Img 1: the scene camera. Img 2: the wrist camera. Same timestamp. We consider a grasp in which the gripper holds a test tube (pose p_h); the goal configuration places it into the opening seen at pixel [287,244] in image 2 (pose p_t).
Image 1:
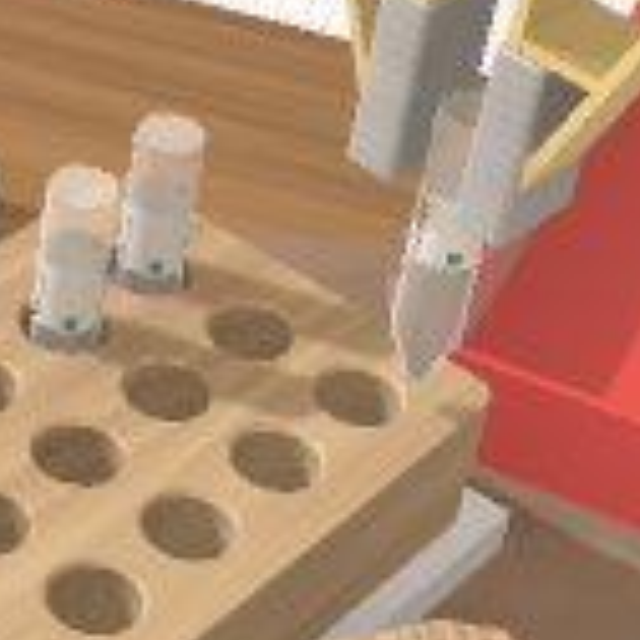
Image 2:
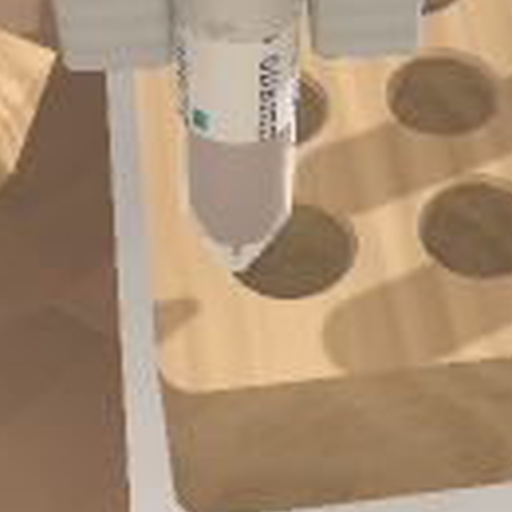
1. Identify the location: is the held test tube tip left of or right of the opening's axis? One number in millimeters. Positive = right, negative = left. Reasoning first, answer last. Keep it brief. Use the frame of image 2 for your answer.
Tip at (235, 261), opening at (287, 244)
Gap along the axis ≈ 4.5 mm
Pushed straight in, it lands at (237, 286)
Its miss has a component of 52.0 px left
Scale that way ≈ 8.68 px/mm
Offset = 52.0 / 8.68 = 6.0 mm
Answer: -6.0
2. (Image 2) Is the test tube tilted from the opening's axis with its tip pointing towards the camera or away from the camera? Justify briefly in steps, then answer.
Tip at (235, 261)
30 mm back along its center line: (236, 73)
If it were straight, that would be at (224, 66)
The difference has a component of 7.2 px towards the camera
At about 7.21 px/mm, that's 7.2 / 7.21 = 1.0 mm
Its top leans asin(1.0 / 30) = 2° that way, so its tip points away from the camera
Answer: away
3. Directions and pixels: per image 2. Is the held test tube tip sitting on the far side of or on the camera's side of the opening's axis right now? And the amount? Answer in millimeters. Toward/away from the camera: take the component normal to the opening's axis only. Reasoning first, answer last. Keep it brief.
Image 2: tip at (235, 261), opening at (287, 244)
Image 1: tip at (414, 379), opening at (359, 394)
Let g be the gap along the axis, d the offset away from image 2's camera, and s the offset to the right in image 2
s ≈ -6.0 mm
In image 2 it looks -1.8 mm out along the axis: 0.63 g + 0.77 d + 0.02 s = -1.8
In image 1 it looks 4.6 mm out along the axis: 0.77 g - 0.54 d + 0.34 s = 4.6
Solving: g = 4.5 mm, d = -5.9 mm
Answer: camera's side, 5.9 mm
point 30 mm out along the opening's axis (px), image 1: (392, 254)
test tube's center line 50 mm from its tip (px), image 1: (472, 125)
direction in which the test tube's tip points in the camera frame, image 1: [-0.08, 0.80, 0.59]
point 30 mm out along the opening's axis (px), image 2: (285, 56)
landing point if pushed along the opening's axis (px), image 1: (409, 399)
